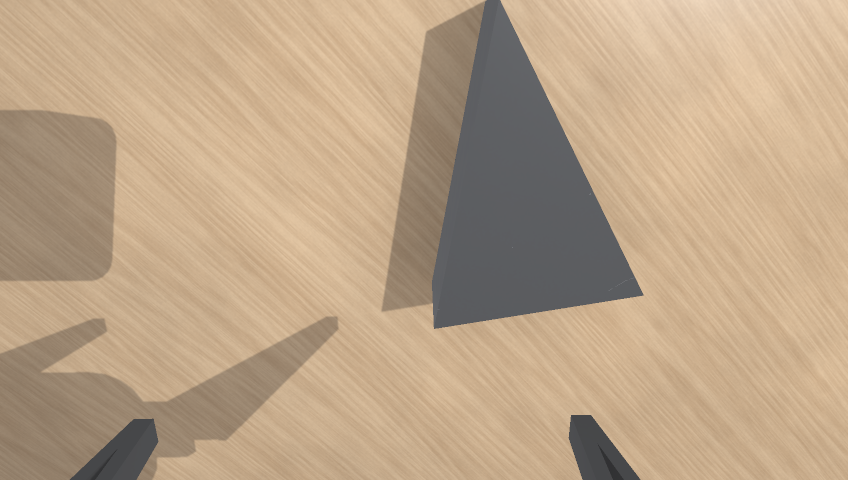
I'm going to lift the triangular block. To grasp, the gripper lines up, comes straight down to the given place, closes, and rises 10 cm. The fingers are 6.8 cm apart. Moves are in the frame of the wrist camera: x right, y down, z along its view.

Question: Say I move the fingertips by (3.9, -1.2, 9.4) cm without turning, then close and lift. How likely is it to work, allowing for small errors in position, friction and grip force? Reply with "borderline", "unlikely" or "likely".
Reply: borderline
